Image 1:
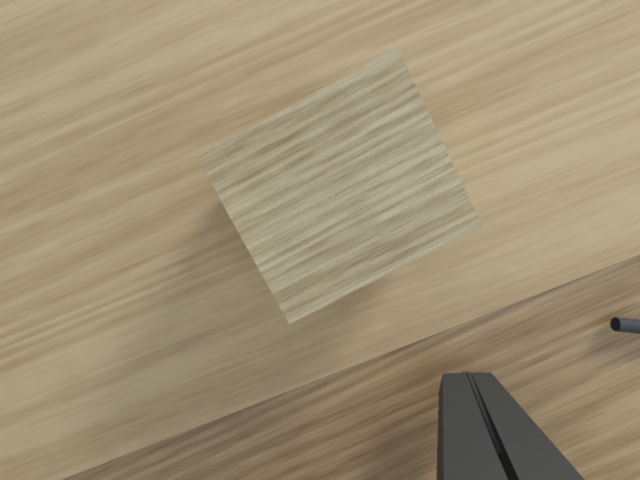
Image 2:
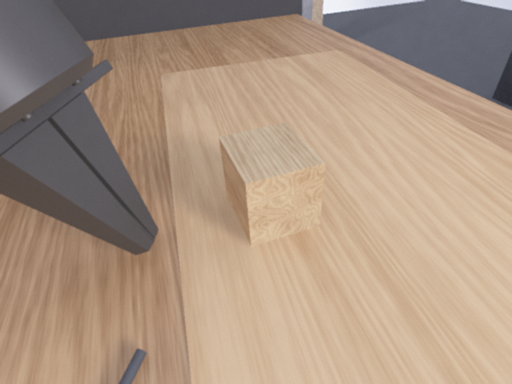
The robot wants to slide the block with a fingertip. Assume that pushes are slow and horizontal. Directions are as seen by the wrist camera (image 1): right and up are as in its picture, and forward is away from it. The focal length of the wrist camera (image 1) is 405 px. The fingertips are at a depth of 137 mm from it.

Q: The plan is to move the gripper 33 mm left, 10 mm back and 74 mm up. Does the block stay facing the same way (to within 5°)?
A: No
